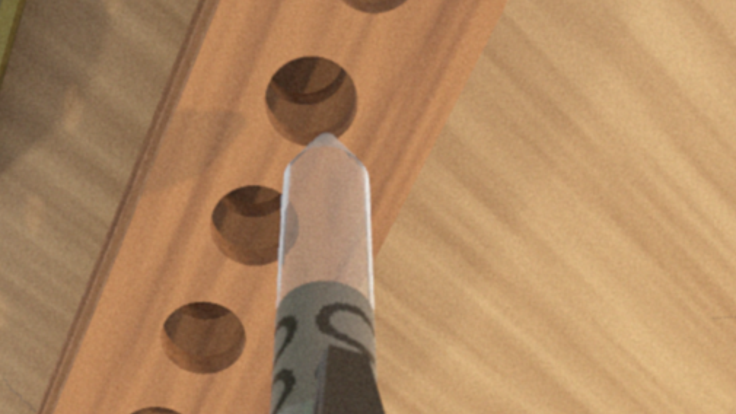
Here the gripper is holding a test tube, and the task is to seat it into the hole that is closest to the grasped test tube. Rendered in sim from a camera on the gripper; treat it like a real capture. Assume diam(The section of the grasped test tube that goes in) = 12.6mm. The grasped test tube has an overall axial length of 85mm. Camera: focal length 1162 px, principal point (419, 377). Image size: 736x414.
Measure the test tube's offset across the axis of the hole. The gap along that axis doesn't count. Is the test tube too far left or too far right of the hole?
right
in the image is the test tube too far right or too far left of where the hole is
too far right
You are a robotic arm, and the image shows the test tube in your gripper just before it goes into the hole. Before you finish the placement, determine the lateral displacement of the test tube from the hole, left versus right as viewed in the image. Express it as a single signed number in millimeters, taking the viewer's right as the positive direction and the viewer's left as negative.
+1.2 mm
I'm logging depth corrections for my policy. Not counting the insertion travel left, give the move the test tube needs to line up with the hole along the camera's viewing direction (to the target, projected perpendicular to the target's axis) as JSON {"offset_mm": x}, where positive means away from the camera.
{"offset_mm": -1.2}
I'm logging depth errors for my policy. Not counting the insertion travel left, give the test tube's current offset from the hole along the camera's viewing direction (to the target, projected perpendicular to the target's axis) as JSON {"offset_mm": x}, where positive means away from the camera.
{"offset_mm": 1.2}
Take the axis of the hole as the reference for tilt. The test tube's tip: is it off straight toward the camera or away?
Toward, by 10.4°.
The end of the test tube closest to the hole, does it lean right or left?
It leans right.
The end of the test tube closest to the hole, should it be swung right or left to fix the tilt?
It should be swung left.
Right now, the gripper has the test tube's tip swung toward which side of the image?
Right
